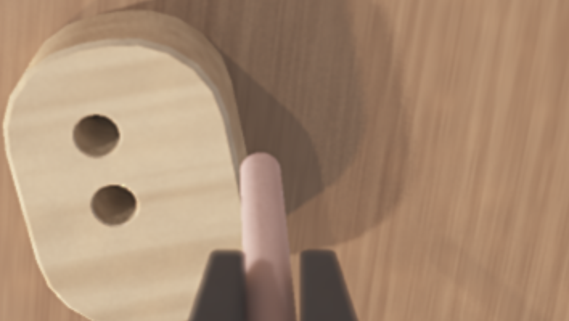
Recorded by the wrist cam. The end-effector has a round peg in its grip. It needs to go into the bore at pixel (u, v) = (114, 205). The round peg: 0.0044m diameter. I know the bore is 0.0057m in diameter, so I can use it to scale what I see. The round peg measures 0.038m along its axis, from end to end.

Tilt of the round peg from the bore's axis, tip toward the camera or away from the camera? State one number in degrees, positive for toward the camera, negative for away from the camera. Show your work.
If it were straight, the round peg would be seen about 29° from end-on
It's seen about 28° from end-on
Its tail end leans 29 - 28 = 1° toward the camera, so its tip points away from the camera
So: -1
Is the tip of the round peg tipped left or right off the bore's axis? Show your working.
Tip at (260, 169)
20 mm back along its center line: (267, 275)
If it were straight, that would be at (257, 276)
The difference has a component of 10.0 px right
At about 10.88 px/mm, that's 10.0 / 10.88 = 0.9 mm
Its tail end leans asin(0.9 / 20) = 3° that way, so its tip points left
So: Left
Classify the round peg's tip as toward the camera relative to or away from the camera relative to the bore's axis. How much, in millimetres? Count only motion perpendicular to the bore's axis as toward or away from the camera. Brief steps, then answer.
Tip at (260, 169), bore at (114, 205)
Gap along the axis ≈ 10.2 mm
Pushed straight in, it lands at (261, 128)
Its miss has a component of 99.7 px toward the camera
Scale that way ≈ 7.36 px/mm
Offset = 99.7 / 7.36 = 13.5 mm
So: Toward, 13.5 mm
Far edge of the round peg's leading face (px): (256, 186)
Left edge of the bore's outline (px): (92, 202)
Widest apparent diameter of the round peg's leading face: 39 px
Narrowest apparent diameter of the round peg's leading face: 35 px
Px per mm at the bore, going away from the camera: 7.2
